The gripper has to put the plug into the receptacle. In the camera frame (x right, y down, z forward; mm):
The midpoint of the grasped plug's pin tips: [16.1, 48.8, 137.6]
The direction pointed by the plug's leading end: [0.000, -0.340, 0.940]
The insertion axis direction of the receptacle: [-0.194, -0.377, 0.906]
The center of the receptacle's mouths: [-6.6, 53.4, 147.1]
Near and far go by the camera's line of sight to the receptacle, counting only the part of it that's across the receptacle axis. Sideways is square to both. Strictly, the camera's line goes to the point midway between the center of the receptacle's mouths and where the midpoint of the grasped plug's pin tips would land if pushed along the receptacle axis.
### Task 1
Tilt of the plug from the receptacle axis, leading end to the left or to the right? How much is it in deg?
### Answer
Right, 10°
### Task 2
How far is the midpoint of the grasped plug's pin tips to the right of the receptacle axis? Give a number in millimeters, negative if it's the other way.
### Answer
+22
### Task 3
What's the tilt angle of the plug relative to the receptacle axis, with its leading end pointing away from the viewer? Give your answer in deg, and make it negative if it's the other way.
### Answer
+5
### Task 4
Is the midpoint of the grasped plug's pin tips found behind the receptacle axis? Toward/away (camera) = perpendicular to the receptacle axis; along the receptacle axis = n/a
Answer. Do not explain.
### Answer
No
